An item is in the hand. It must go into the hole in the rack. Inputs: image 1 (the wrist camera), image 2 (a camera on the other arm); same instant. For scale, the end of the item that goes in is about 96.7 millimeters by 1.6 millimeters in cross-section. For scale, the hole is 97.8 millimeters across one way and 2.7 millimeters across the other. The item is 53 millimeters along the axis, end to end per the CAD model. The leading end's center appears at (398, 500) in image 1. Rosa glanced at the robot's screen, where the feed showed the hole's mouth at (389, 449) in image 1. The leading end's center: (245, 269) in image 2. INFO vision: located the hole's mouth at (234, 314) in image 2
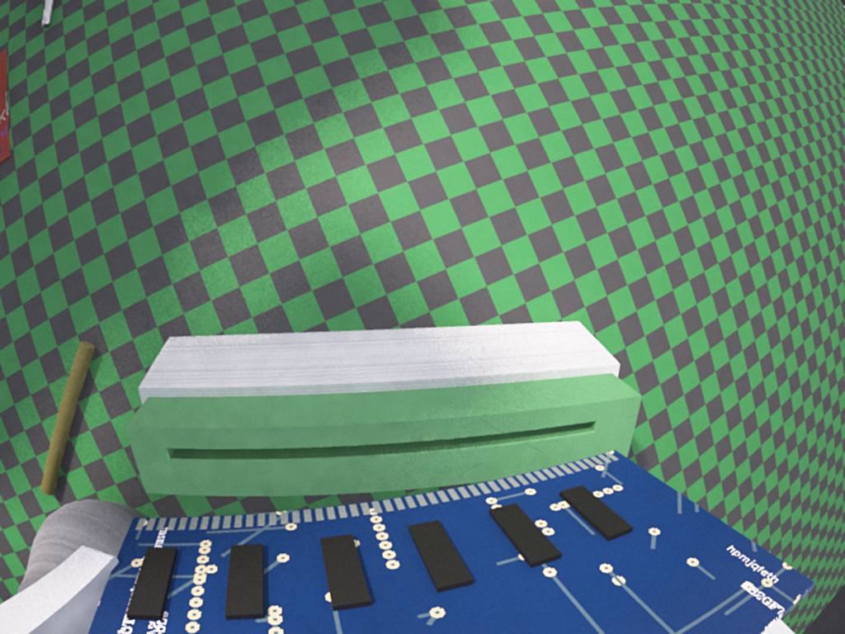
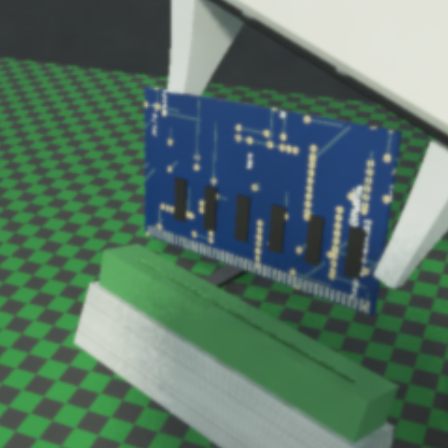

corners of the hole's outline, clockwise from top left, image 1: (172, 449), (590, 422), (589, 432), (175, 459)
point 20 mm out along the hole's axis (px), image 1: (402, 511)
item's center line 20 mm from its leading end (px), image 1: (432, 572)
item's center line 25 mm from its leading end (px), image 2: (250, 196)
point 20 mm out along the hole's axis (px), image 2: (247, 260)
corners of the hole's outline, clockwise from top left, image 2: (138, 262), (143, 260), (352, 378), (347, 380)
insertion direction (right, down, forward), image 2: [-0.17, 0.89, 0.43]
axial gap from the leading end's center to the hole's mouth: 16.8 mm
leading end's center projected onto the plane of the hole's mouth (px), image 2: (235, 314)
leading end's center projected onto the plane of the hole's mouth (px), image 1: (388, 449)
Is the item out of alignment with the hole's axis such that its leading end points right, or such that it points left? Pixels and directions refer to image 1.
left
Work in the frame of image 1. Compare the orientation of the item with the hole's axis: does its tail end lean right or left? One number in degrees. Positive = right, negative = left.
7.5
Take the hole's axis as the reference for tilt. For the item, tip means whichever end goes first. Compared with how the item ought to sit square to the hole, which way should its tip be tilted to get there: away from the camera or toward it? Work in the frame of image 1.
Toward it
